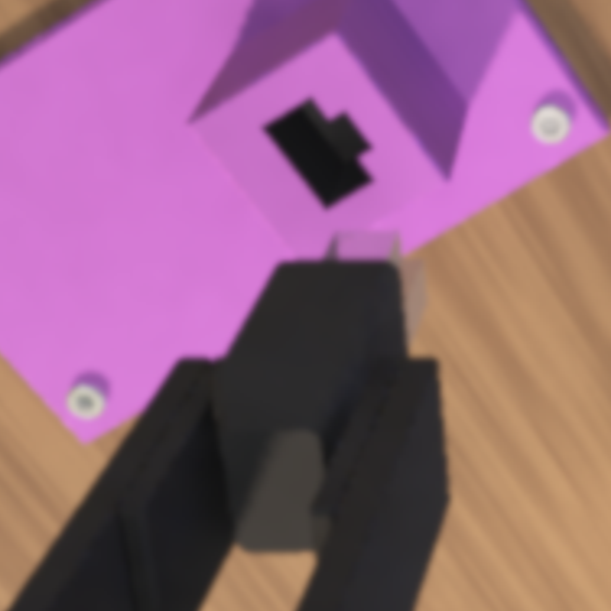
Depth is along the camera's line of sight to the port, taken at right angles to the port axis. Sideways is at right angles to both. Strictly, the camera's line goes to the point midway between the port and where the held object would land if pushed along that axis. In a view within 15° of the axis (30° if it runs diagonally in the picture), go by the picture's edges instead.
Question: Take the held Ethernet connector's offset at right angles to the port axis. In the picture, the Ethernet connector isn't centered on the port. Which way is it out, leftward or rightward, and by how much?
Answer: Rightward, 10 mm
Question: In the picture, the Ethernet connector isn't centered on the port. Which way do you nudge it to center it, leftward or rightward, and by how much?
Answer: Leftward, 10 mm
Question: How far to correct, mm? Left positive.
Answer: 10 mm
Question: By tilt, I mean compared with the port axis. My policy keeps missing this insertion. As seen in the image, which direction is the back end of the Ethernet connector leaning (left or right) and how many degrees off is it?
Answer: Left, 3 degrees
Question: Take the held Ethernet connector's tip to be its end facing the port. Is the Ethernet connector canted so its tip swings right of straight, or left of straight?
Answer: Right
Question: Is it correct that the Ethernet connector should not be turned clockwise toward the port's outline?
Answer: Yes
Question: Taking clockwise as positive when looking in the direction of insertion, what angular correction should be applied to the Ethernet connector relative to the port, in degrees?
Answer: -31°
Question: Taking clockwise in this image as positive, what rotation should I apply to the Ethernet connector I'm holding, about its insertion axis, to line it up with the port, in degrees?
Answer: -31°
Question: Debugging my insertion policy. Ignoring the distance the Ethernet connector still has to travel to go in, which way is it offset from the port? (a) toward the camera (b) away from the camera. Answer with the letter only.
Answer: b
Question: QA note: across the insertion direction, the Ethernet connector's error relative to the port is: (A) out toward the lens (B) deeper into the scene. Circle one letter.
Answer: B
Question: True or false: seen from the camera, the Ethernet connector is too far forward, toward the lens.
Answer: False
